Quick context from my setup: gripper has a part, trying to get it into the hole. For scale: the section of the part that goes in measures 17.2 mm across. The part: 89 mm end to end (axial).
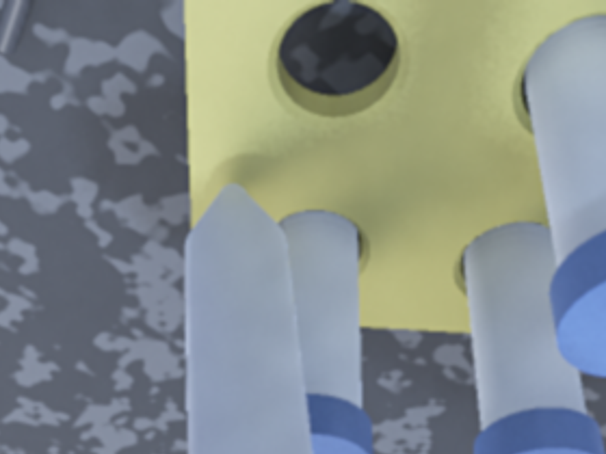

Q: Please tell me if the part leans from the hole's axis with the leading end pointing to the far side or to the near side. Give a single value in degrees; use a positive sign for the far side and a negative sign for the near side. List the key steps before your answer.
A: If it were straight, the part would be seen about 40° from end-on
It's seen about 36° from end-on
Its tail end leans 40 - 36 = 4° to the near side, so its leading end points to the far side
Answer: 4

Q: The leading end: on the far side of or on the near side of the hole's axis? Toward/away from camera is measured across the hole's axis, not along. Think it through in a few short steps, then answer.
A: Leading end at (232, 194), hole at (337, 67)
Gap along the axis ≈ 2.3 mm
Pushed straight in, it lands at (232, 185)
Its miss has a component of 119.6 px to the far side
Scale that way ≈ 5.28 px/mm
Offset = 119.6 / 5.28 = 22.7 mm
Answer: far side

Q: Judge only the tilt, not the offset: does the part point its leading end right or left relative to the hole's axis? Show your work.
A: Leading end at (232, 194)
50 mm back along its center line: (247, 408)
If it were straight, that would be at (214, 425)
The difference has a component of 33.4 px right
At about 6.8 px/mm, that's 33.4 / 6.8 = 4.9 mm
Its tail end leans asin(4.9 / 50) = 6° that way, so its leading end points left
Answer: left
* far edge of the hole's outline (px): (332, 122)
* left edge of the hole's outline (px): (276, 66)
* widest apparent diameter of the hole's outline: 126 px
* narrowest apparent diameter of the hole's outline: 115 px
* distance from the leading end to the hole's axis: 28.1 mm
